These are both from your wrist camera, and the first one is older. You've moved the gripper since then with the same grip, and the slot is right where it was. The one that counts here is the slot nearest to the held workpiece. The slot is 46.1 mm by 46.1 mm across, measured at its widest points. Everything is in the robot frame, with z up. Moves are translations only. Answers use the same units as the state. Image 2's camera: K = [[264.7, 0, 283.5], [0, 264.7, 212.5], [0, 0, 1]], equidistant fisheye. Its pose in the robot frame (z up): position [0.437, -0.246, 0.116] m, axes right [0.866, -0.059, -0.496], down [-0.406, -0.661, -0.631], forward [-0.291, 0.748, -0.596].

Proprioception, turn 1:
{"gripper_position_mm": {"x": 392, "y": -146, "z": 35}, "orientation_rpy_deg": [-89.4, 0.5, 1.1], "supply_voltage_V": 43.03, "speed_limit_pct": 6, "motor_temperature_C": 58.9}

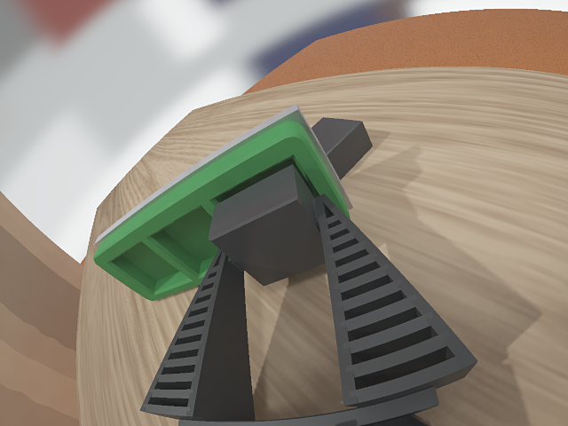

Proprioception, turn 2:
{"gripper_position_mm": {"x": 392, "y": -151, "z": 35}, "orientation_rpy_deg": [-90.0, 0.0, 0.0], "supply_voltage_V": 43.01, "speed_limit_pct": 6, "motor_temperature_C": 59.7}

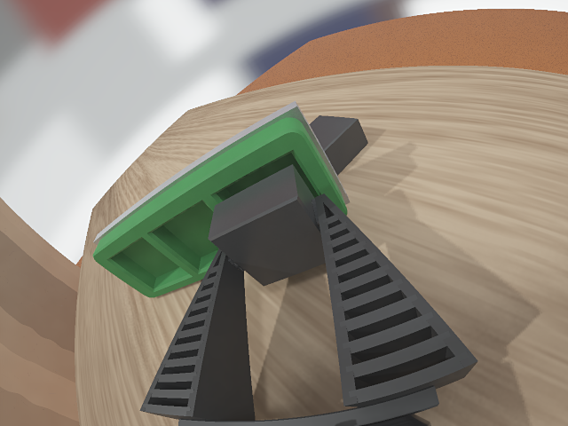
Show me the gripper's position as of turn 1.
{"x": 392, "y": -146, "z": 35}
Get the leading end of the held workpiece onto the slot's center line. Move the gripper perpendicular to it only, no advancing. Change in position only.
{"x": 0, "y": 0, "z": 0}
